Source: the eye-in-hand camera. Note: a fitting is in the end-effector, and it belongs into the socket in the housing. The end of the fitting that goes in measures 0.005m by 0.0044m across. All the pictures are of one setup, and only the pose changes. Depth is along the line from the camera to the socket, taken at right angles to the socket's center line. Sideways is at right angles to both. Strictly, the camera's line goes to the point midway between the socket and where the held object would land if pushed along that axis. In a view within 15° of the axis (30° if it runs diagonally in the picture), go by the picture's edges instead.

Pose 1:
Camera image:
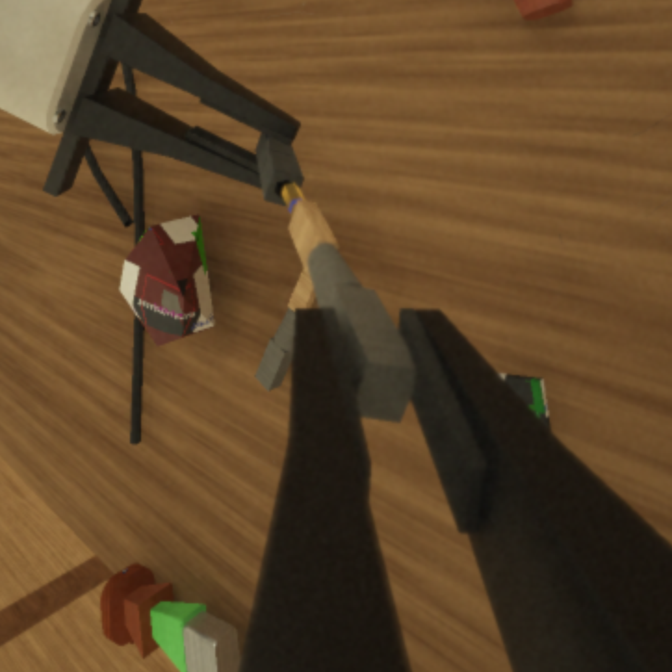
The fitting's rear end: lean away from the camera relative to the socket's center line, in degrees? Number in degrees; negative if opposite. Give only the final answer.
2

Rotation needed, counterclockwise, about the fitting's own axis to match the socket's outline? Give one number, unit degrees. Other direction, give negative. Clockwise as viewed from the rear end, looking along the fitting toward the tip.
-1

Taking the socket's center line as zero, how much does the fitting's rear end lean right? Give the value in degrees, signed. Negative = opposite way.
4

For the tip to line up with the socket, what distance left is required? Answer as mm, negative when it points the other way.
1.6

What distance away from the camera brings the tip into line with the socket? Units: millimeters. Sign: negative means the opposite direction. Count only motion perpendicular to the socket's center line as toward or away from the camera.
-0.5
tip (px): (290,191)
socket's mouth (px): (284,189)

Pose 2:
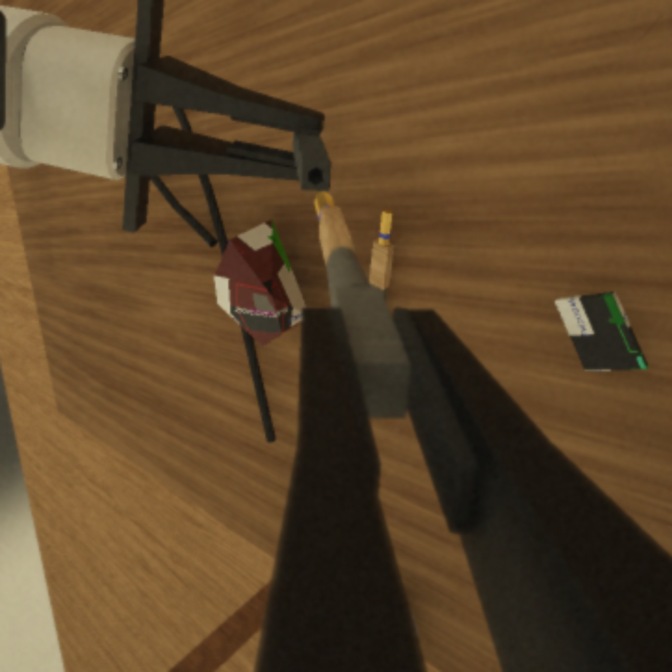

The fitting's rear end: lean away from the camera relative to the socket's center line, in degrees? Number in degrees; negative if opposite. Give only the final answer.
0

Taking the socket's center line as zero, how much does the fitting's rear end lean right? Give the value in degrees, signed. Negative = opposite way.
0

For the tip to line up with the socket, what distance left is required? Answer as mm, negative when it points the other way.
0.0

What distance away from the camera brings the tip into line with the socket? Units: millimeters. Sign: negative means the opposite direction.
0.0
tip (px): (323,199)
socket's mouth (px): (316,176)

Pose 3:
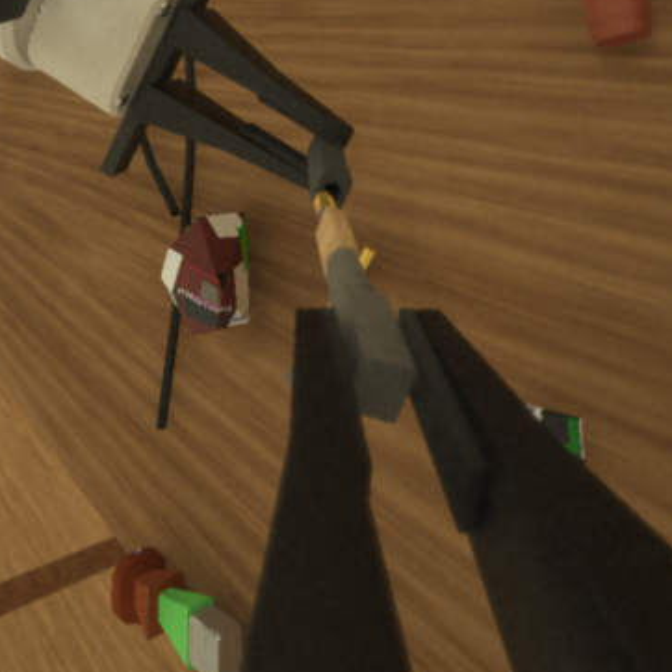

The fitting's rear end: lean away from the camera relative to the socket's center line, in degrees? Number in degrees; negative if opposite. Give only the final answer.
0

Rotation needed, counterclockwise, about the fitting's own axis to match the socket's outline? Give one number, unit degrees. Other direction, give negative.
-3

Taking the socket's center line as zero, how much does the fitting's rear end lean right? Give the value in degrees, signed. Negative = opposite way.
3

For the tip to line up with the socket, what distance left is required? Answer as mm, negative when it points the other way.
-2.7

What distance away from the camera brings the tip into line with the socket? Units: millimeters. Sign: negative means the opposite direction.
-1.2
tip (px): (323,199)
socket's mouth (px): (331,192)

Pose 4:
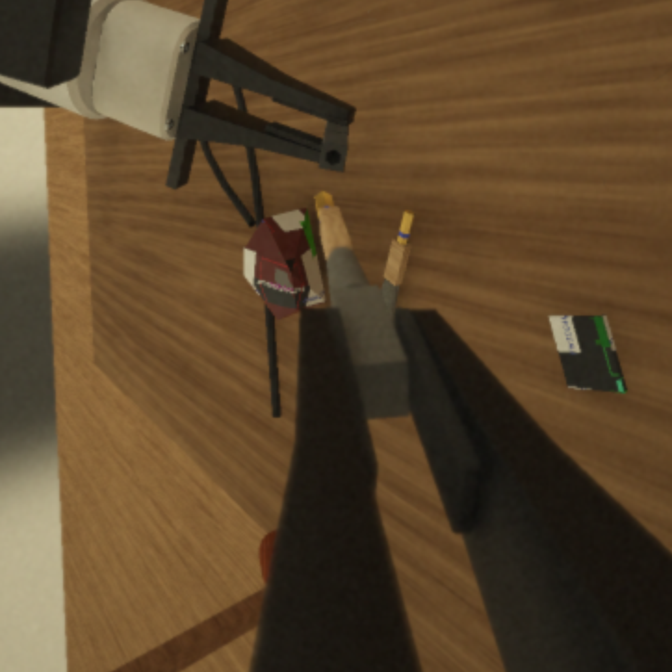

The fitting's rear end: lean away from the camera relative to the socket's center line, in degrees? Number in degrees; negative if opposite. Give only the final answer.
0

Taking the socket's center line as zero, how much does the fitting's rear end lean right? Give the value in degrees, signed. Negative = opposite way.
9

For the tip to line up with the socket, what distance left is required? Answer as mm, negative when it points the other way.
-1.4

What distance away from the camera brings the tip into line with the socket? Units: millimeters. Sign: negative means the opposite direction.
0.1
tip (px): (323,199)
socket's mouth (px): (333,157)

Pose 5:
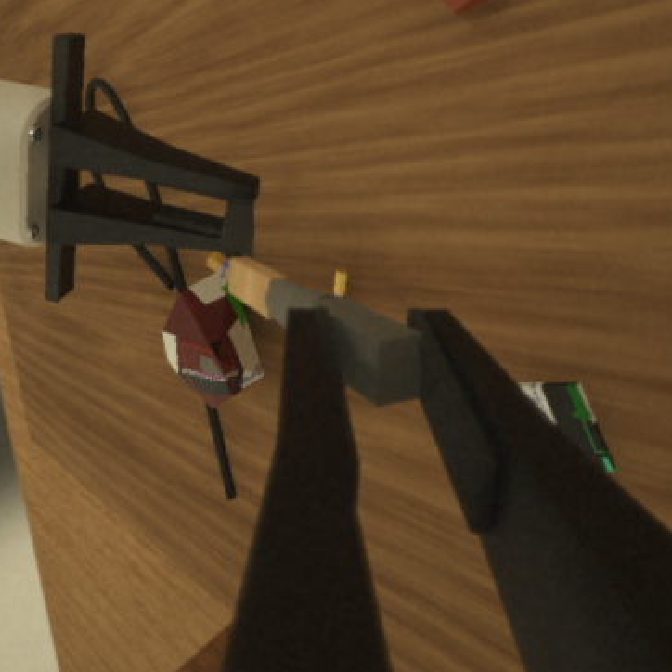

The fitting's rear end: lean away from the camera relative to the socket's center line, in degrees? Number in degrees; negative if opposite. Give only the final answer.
-17

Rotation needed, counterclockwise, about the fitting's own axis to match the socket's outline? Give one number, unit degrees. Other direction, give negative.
5

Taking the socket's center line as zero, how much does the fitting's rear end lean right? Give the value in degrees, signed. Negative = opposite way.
23

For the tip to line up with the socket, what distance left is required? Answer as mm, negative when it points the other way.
-6.0

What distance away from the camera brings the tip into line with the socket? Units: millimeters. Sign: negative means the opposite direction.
1.1
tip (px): (214,260)
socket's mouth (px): (237,262)

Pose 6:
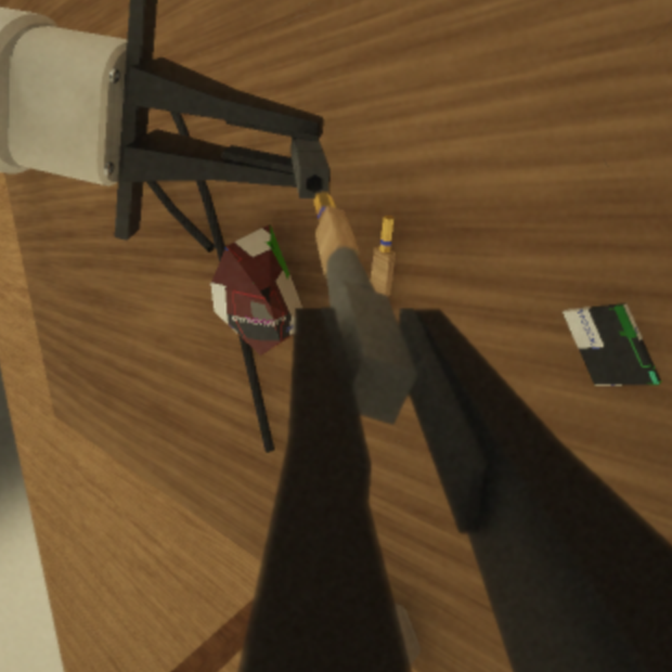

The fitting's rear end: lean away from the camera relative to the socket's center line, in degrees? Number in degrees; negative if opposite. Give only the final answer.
0

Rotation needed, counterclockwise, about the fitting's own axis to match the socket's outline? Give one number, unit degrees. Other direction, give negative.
19

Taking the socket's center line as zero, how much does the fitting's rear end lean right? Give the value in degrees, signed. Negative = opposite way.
0

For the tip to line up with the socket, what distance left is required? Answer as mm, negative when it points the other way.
1.0

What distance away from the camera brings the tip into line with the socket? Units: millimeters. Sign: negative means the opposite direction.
-0.8
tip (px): (323,199)
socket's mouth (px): (314,183)

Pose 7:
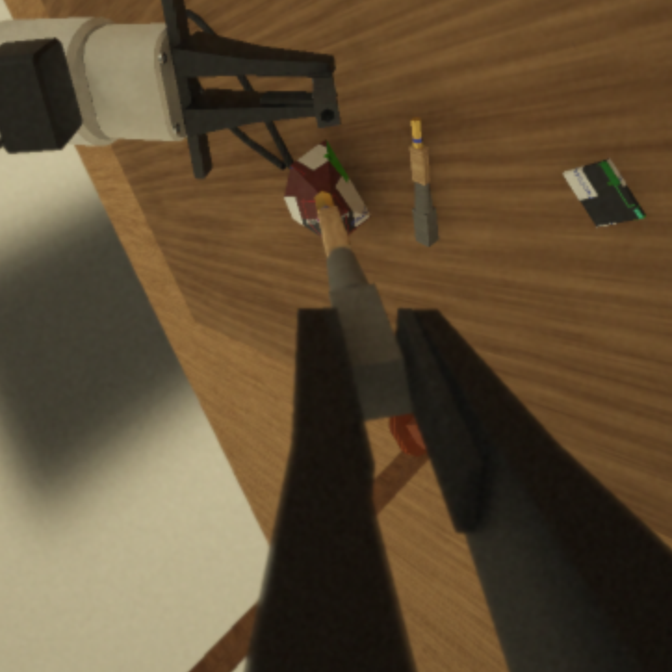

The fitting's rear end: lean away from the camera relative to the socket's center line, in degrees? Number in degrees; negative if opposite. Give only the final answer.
-9

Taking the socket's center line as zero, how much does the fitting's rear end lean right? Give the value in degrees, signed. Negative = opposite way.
5

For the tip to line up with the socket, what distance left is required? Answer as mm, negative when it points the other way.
-3.8

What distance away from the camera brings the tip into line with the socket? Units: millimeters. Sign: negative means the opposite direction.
2.2
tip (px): (323,199)
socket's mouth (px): (327,115)

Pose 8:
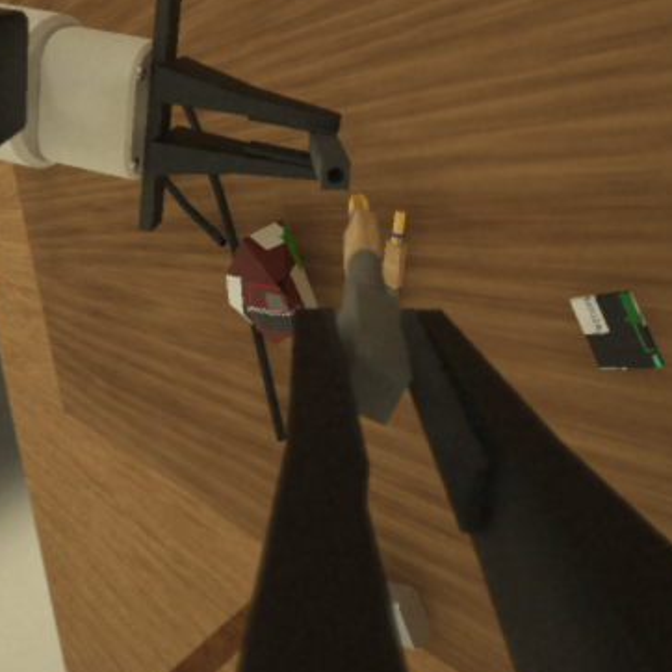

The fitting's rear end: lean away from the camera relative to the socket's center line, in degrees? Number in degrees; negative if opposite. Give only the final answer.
-4

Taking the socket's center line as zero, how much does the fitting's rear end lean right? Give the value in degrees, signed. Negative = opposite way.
-7

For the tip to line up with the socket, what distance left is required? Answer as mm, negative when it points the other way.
3.1

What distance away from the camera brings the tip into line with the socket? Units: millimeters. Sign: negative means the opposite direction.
-1.4
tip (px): (358,201)
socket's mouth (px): (335,176)
